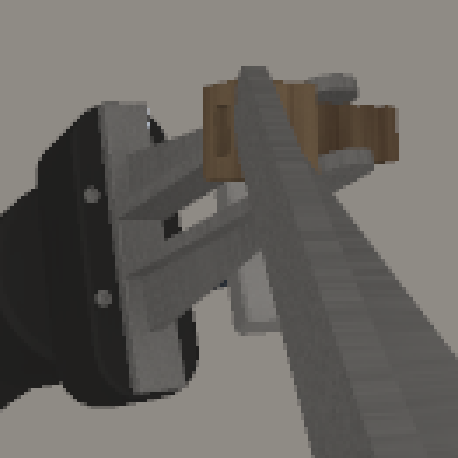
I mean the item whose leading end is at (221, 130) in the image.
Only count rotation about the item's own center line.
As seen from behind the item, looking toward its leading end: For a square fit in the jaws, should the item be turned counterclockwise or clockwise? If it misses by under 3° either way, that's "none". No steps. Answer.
clockwise

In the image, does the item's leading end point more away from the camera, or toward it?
toward
